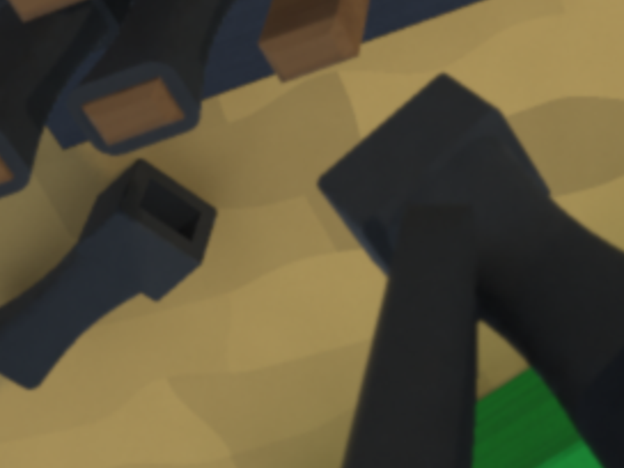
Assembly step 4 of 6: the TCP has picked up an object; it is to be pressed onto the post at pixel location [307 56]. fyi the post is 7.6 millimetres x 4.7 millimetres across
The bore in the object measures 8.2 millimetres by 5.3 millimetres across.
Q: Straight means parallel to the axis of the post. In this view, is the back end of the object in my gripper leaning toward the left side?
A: No

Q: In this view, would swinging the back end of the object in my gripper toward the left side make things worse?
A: No

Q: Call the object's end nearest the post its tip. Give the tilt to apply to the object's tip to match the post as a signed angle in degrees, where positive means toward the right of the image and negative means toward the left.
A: +27.6°

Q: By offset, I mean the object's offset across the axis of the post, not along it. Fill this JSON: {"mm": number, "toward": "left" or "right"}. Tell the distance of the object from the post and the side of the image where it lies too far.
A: {"mm": 10, "toward": "right"}

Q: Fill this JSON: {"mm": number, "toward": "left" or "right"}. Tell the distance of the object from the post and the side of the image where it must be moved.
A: {"mm": 10, "toward": "left"}

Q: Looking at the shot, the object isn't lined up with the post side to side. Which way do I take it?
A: Left

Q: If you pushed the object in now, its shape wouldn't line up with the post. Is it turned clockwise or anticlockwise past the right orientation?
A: It's turned anticlockwise past it.

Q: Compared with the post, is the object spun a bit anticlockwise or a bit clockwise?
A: anticlockwise

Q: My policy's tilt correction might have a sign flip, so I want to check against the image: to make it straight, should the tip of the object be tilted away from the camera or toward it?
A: The tip should be tilted toward the camera.

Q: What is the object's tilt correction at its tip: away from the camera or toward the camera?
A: The tip needs 19.8° toward the camera.

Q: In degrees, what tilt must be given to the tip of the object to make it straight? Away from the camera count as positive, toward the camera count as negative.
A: -19.8°

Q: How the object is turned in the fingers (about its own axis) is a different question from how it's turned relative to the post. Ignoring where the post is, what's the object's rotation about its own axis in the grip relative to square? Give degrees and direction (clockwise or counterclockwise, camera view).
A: 29.5° counterclockwise

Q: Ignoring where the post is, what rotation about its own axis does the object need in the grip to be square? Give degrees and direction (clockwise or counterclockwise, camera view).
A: 29.5° clockwise
